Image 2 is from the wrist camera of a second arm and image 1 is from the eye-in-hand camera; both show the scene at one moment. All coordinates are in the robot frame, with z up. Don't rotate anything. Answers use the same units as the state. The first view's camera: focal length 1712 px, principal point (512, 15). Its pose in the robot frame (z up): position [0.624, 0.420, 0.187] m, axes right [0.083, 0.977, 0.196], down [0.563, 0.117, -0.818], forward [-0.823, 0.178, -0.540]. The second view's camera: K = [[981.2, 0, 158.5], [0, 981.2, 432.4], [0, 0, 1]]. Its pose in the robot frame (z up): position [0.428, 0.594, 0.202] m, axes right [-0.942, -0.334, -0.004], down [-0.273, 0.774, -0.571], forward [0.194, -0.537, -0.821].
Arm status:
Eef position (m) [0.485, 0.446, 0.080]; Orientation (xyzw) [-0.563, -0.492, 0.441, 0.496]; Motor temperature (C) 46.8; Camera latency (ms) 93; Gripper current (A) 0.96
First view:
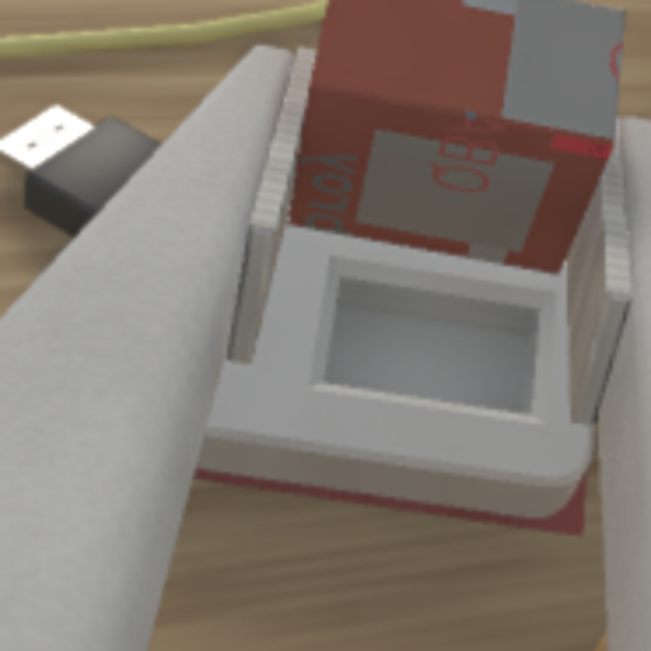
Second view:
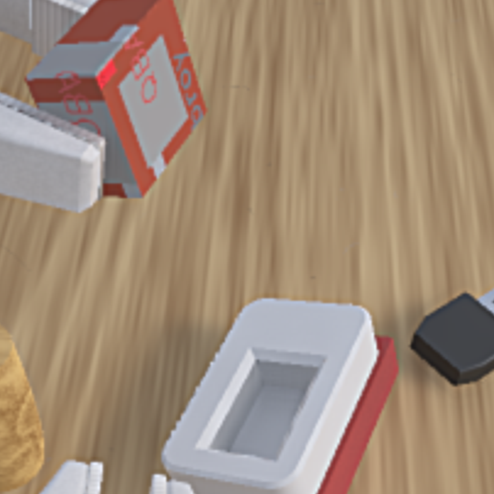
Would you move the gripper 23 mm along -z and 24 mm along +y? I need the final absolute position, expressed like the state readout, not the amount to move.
[0.485, 0.470, 0.057]
